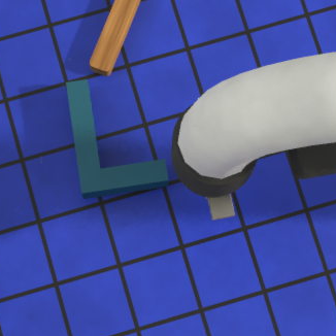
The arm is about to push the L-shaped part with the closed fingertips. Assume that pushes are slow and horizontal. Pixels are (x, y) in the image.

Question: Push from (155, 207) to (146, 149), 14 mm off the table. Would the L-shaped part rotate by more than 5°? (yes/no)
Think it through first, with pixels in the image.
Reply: In the image, it goes mostly up.
The center of mass is at (103, 153).
The push's line passes right of the center of mass.
Pushing up, right of the center of mass, turns it counterclockwise.
Answer: yes
